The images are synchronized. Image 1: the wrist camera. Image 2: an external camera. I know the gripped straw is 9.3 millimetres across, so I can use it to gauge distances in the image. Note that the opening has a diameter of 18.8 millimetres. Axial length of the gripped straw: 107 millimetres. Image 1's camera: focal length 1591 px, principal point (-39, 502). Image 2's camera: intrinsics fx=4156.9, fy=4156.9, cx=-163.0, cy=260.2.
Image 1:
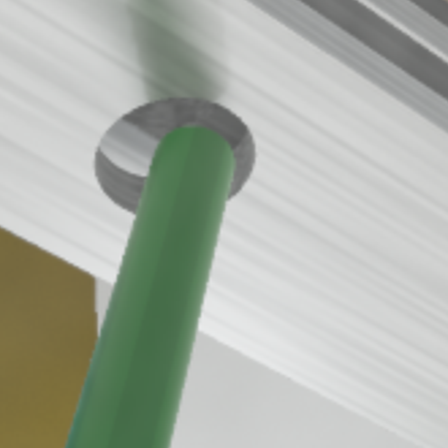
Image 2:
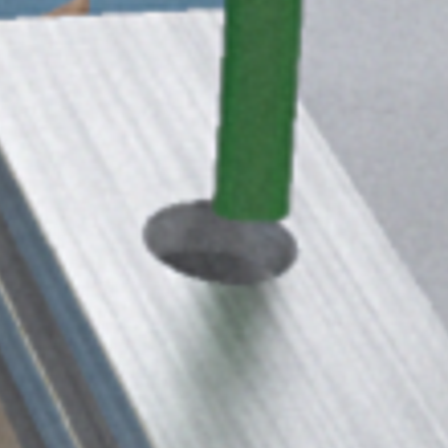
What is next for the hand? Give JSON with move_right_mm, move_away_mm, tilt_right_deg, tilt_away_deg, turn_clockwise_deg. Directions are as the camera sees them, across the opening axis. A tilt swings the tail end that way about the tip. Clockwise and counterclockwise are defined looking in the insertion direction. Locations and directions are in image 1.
{"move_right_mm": -2.2, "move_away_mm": 2.8, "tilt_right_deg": 11, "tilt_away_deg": 13, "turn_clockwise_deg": 0}
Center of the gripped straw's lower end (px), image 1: (193, 162)
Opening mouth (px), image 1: (174, 161)
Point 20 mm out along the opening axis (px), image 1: (185, 286)
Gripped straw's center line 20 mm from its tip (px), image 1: (167, 260)
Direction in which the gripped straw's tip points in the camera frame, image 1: [0.24, -0.67, 0.71]
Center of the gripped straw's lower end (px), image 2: (250, 212)
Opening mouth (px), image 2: (220, 241)
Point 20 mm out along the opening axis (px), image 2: (242, 97)
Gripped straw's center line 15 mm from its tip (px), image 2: (258, 89)
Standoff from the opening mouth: 4 mm
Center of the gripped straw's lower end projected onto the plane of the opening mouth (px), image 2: (246, 238)
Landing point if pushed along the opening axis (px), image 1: (191, 140)
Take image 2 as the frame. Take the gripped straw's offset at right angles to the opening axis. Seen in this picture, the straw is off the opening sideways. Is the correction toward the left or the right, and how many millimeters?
Toward the left, 3 mm
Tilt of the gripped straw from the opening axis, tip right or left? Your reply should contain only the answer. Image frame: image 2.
Right
